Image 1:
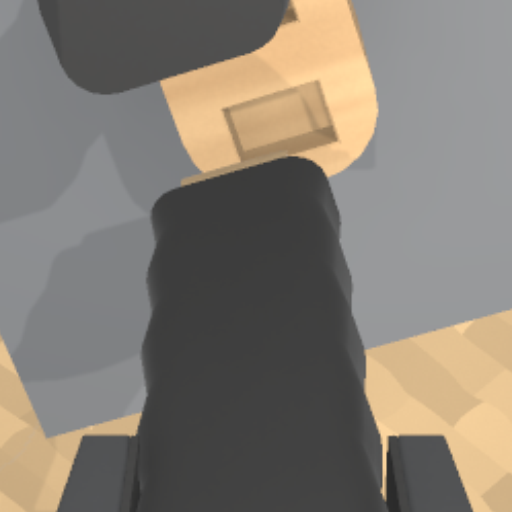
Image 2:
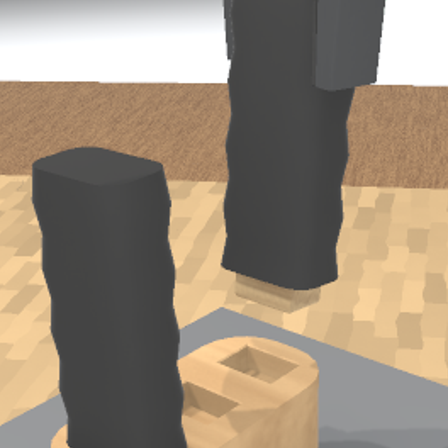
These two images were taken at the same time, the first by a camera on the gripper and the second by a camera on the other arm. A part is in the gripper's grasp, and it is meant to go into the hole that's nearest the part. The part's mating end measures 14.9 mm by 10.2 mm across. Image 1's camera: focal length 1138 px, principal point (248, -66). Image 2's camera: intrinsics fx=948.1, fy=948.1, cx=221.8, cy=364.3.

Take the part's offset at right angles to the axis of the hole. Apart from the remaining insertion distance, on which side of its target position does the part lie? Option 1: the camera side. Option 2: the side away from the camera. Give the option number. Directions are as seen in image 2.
1

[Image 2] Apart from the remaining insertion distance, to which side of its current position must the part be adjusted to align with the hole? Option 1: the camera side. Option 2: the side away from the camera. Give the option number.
2

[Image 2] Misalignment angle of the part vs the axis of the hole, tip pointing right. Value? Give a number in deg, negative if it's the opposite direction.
-4

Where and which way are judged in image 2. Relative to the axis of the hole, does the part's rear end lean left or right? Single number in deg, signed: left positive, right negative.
-4

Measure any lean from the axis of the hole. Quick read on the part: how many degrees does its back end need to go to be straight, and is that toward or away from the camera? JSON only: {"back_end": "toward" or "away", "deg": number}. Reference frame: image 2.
{"back_end": "toward", "deg": 6}

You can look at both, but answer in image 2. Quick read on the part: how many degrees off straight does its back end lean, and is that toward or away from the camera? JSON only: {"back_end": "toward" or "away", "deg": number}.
{"back_end": "away", "deg": 6}

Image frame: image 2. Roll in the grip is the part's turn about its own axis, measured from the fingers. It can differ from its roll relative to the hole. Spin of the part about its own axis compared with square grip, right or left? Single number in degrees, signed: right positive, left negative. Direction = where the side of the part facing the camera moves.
17

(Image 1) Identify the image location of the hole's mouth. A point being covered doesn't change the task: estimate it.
(280, 126)

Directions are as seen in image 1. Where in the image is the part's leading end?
(244, 192)

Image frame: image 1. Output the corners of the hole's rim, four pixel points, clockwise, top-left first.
(221, 110), (317, 81), (338, 142), (243, 170)

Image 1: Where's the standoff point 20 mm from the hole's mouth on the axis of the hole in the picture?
(283, 190)

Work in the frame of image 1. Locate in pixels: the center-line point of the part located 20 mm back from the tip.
(250, 288)

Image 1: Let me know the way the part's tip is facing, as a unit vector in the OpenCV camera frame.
[-0.04, -0.37, 0.93]

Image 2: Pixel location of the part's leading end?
(276, 299)

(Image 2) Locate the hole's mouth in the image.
(258, 363)

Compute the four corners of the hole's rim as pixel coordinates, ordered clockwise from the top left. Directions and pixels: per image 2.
(218, 362), (247, 344), (299, 364), (270, 382)

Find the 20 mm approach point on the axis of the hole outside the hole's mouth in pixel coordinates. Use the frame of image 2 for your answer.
(256, 282)

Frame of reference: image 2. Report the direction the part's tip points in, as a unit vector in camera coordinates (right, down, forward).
[-0.04, 0.91, 0.41]

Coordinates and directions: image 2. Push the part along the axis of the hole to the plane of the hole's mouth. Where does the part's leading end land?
(277, 370)

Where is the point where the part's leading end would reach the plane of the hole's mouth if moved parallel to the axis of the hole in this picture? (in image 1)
(245, 136)

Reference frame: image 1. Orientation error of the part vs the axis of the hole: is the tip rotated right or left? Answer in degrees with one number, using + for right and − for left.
-2

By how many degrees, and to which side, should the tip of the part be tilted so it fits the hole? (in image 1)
2° to the right

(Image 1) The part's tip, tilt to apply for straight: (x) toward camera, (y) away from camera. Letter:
y

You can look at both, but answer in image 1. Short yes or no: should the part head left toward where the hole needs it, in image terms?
No

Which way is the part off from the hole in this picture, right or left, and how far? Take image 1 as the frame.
Left, 5.3 mm
